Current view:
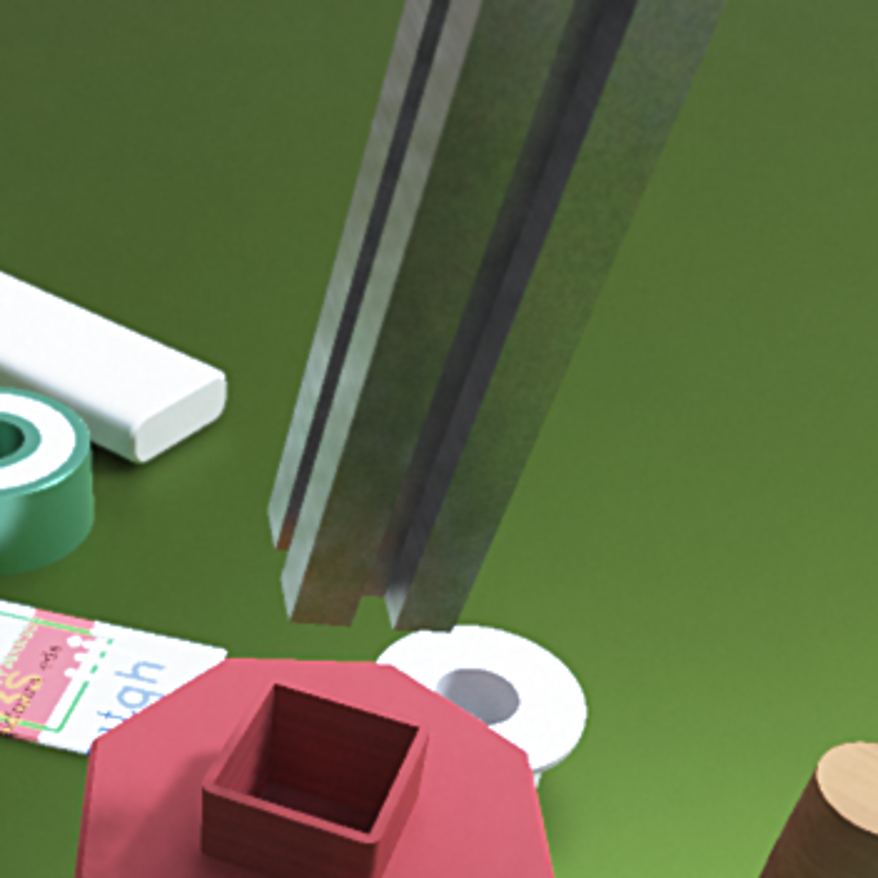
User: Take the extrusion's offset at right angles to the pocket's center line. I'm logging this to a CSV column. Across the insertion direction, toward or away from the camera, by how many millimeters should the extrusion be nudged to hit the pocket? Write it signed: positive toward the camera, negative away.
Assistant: 3.0
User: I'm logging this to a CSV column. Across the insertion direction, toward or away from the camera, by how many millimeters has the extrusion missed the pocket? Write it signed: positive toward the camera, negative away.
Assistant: -3.0
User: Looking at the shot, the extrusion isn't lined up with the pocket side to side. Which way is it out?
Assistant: Right
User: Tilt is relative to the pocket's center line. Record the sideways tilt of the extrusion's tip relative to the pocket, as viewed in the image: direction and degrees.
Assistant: Left, 10°
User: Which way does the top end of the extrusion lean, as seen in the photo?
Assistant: Right
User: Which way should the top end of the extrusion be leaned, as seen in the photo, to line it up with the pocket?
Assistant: Left
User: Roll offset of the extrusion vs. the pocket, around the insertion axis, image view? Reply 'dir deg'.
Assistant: ccw 30
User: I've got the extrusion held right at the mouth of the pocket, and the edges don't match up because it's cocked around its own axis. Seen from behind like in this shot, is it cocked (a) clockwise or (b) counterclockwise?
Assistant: b
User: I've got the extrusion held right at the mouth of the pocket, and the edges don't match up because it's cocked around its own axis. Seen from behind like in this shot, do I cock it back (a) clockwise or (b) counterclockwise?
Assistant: a
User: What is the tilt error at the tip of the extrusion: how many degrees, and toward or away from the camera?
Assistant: 2° away from the camera
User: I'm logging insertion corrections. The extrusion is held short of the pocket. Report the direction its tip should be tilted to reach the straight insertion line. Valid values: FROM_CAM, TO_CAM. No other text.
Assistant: TO_CAM
